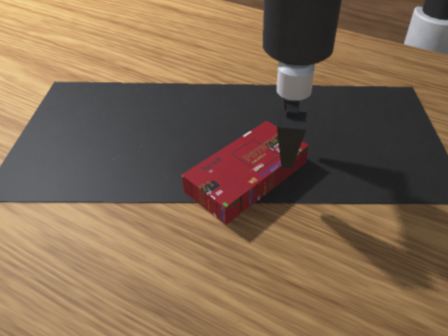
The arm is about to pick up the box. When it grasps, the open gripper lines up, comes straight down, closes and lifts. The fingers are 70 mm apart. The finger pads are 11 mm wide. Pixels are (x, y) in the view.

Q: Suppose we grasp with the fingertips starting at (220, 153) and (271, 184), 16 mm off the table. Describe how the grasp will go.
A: It's held firmly, and lifts cleanly.
